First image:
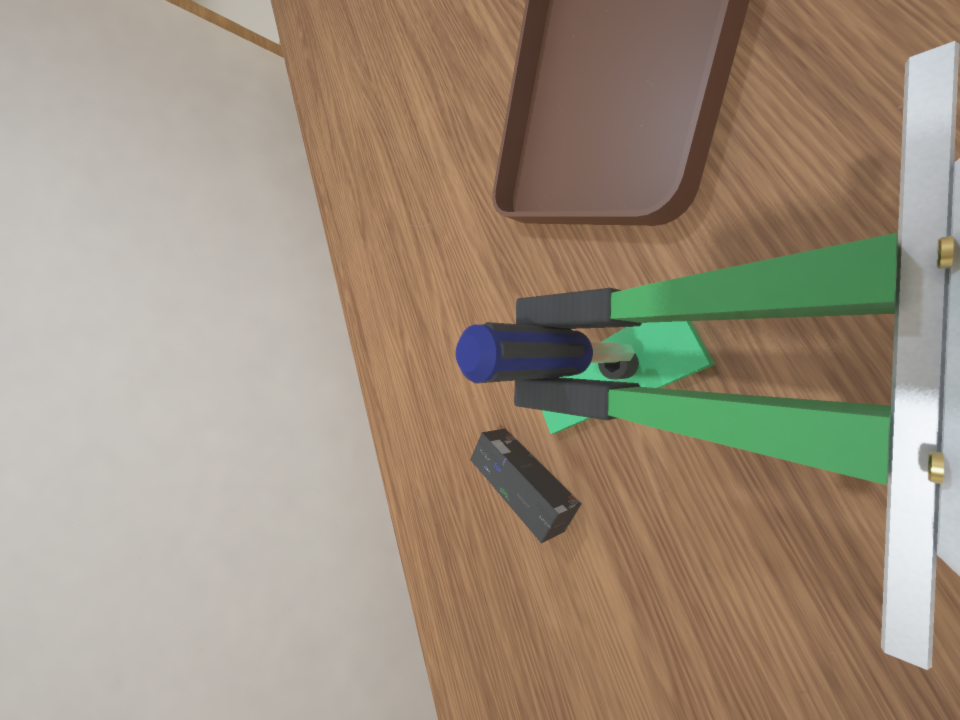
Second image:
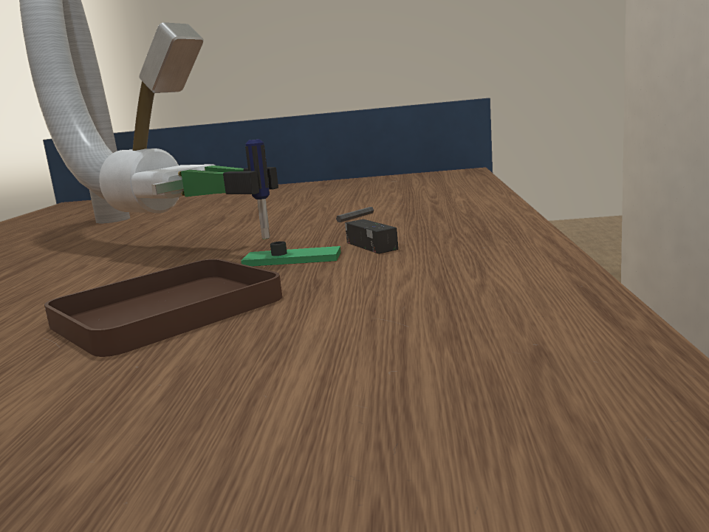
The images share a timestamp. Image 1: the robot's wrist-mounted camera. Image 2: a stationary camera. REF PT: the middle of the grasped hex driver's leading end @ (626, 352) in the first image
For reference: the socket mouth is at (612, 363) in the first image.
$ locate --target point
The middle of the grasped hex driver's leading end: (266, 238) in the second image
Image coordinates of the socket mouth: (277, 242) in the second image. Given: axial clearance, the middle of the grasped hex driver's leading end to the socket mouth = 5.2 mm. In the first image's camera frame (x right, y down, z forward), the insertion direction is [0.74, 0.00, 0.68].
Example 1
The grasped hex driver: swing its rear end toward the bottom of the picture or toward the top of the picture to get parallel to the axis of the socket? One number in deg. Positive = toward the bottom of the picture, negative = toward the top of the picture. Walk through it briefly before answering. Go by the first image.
Tip at (626, 352)
50 mm back along its center line: (555, 352)
If it were straight, that would be at (555, 350)
The difference has a component of 2.6 px toward the bottom of the picture
At about 2.96 px/mm, that's 2.6 / 2.96 = 0.9 mm
Its rear end leans asin(0.9 / 50) = 1° that way, so its tip points toward the top of the picture
=> -1
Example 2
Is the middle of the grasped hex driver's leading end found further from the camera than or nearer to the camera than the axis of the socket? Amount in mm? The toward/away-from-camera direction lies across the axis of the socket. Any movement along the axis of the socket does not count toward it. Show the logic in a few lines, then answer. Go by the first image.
The first image: tip at (626, 352), socket at (612, 363)
The second image: tip at (266, 238), socket at (277, 242)
Let g be the gap along the axis, d the offset away from the first image's camera, and s the offset downward in the first image
s ≈ -4.8 mm
In the first image it looks -5.8 mm out along the axis: 0.48 g + 0.88 d + 0.02 s = -5.8
In the second image it looks 5.6 mm out along the axis: 0.98 g - 0.14 d + 0.15 s = 5.6
Solving: g = 5.1 mm, d = -9.3 mm
=> Nearer, 9.3 mm
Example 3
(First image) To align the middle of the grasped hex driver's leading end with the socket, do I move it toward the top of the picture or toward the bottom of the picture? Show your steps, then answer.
Tip at (626, 352), socket at (612, 363)
Gap along the axis ≈ 5.2 mm
Pushed straight in, it lands at (632, 352)
Its miss has a component of 10.9 px toward the top of the picture
Scale that way ≈ 2.26 px/mm
Offset = 10.9 / 2.26 = 4.8 mm
=> Down
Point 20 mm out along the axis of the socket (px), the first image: (587, 363)
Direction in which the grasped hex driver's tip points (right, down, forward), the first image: [0.73, -0.02, 0.68]
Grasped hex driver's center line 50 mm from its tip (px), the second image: (259, 184)
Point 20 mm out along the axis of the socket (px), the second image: (275, 221)
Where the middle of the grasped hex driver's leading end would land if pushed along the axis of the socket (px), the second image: (266, 243)
